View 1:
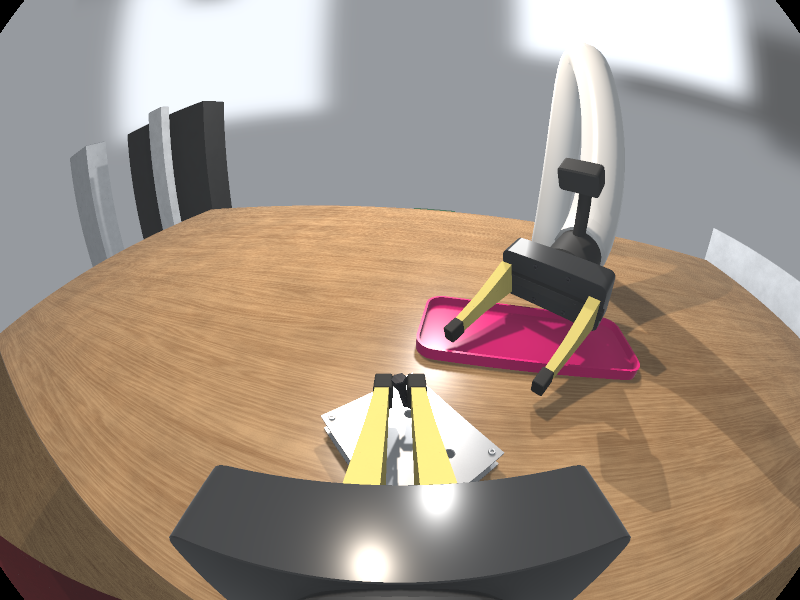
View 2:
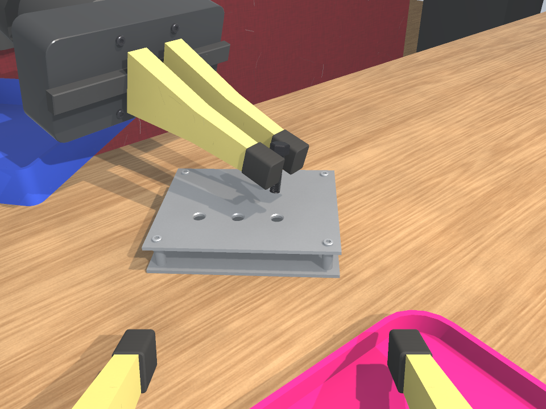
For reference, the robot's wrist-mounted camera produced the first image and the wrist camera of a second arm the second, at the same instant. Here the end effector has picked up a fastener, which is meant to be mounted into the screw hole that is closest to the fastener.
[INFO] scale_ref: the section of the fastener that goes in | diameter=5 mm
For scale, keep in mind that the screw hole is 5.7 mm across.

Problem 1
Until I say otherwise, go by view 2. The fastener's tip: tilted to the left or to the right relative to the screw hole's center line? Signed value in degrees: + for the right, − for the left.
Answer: -7
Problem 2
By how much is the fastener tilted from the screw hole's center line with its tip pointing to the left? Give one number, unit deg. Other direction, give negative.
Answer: 7
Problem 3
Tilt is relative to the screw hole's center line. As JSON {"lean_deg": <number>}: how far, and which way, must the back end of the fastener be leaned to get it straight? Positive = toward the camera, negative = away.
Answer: {"lean_deg": 11}
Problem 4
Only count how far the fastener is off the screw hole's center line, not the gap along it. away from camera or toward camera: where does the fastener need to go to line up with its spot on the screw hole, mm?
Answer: toward camera, 3 mm
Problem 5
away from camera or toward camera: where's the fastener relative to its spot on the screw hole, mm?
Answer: away from camera, 3 mm
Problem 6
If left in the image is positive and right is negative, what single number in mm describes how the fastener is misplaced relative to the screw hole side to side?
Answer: +1 mm
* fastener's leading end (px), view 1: [406, 404]
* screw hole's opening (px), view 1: [409, 413]
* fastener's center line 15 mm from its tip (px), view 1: [401, 388]
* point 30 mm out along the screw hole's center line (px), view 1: [411, 380]
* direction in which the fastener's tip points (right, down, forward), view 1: [0.21, 0.84, 0.51]
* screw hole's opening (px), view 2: [276, 217]
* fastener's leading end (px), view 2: [274, 191]
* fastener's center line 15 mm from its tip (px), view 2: [278, 160]
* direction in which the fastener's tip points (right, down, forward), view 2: [-0.11, 0.93, 0.37]
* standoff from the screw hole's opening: 12 mm
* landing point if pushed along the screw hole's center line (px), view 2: [275, 213]
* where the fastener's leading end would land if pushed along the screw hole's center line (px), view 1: [406, 417]
